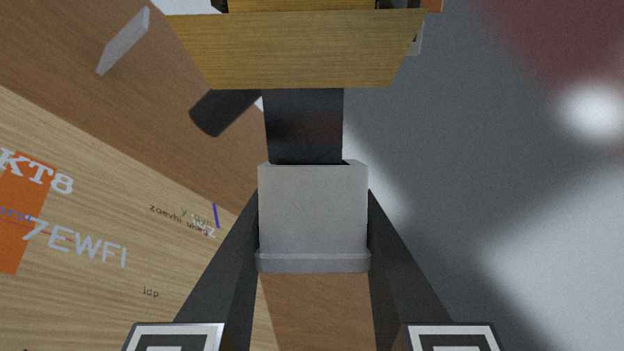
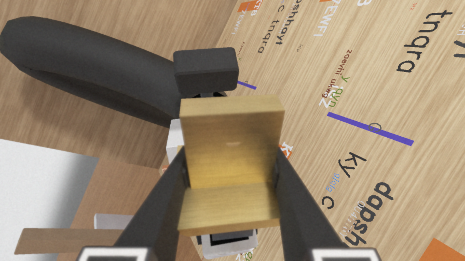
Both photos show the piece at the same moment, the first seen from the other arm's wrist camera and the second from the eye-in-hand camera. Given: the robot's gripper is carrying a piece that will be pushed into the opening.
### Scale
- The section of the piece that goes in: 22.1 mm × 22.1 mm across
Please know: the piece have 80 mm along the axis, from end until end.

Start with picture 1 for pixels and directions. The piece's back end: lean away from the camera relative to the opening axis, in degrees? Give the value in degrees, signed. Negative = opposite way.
-22
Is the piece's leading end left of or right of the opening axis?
left
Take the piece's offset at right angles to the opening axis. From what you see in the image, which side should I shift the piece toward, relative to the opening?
The right
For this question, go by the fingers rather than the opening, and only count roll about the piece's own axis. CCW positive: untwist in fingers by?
-7°
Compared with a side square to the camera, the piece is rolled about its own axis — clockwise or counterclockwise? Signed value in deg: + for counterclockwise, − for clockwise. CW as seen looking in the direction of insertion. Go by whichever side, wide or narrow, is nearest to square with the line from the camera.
-4
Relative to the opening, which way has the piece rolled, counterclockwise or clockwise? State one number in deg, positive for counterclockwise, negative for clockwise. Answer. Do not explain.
-3
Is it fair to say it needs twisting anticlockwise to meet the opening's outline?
Yes
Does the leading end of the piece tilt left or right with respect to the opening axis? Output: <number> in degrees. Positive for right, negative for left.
2
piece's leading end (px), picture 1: (307,150)
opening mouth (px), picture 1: (313,162)
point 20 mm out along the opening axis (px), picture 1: (313,101)
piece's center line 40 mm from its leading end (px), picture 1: (302,14)
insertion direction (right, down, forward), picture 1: [0.00, 0.99, 0.12]
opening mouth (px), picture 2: (227,222)
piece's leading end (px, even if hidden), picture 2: (230,220)
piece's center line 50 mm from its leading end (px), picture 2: (231,161)
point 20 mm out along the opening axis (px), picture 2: (228,217)
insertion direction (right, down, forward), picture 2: [-0.05, 0.50, 0.87]
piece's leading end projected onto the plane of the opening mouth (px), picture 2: (230,221)
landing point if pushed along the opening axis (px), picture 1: (307,162)
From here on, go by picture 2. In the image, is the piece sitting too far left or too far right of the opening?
Right
